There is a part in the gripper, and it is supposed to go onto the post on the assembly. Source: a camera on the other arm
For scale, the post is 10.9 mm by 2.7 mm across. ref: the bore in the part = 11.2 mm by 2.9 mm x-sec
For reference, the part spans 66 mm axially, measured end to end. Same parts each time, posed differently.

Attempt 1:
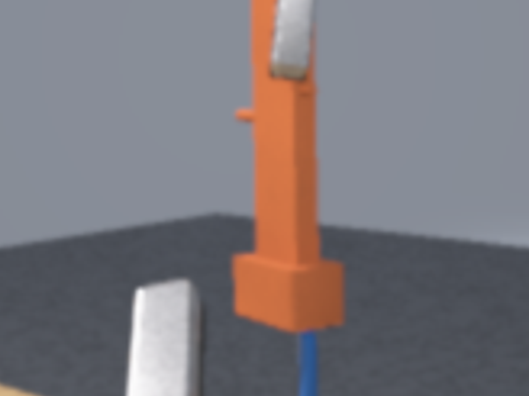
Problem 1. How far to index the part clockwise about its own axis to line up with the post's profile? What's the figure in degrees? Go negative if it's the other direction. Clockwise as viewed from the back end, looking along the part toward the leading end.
+31
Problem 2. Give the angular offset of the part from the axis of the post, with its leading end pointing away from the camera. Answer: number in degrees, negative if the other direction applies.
0
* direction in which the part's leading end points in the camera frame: [0.02, 1.00, 0.00]

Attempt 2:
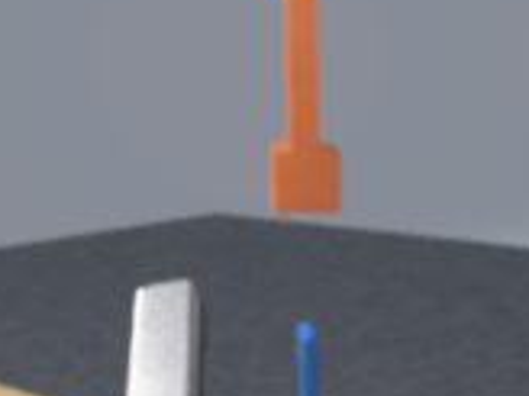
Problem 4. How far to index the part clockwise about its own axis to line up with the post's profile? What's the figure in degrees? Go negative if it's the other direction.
0
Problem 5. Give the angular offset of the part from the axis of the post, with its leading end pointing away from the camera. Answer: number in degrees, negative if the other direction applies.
0
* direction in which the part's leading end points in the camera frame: [0.02, 1.00, 0.00]

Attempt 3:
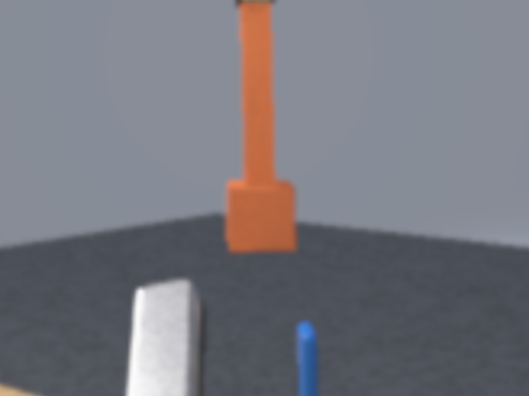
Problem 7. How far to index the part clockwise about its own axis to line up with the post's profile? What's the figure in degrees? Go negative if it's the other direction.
0
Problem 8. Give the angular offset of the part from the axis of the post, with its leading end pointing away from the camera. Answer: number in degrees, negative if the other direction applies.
-2
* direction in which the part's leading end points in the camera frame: [0.02, 1.00, -0.04]

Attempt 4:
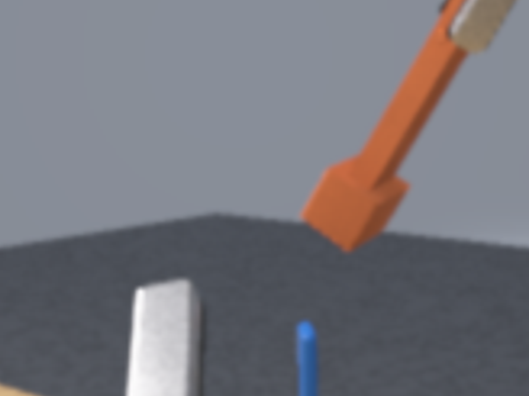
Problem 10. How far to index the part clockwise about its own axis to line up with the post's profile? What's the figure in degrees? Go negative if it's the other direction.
-26
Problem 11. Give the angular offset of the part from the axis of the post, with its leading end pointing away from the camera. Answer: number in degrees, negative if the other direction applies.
+17
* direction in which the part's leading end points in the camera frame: [-0.45, 0.85, 0.29]
